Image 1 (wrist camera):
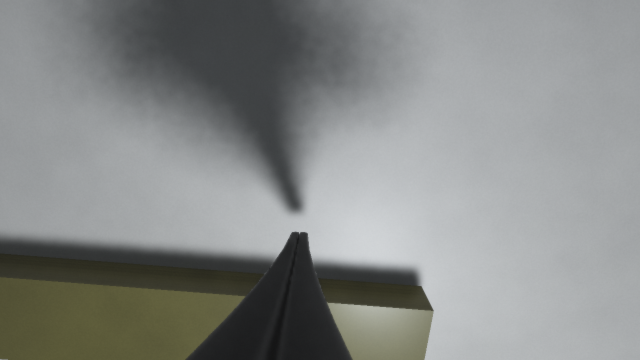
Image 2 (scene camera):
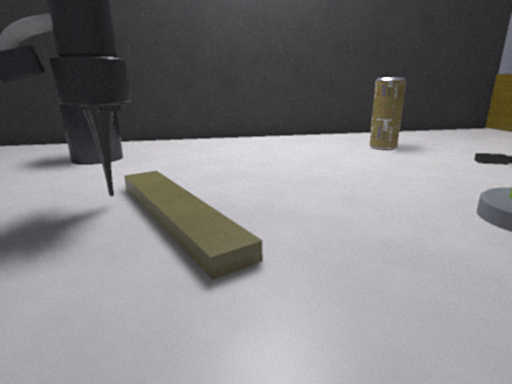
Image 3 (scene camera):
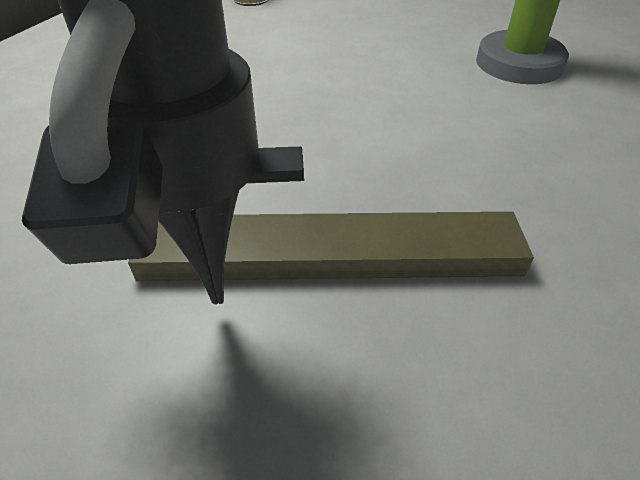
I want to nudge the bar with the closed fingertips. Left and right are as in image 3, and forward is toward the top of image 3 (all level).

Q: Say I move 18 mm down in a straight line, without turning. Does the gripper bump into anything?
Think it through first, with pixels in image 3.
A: Path of the gripper's tip: [218, 301] to [222, 320]
Height above the table: 12 mm to -6 mm
After 13 mm, a finger hits the table at [220, 316].
Answer: Yes
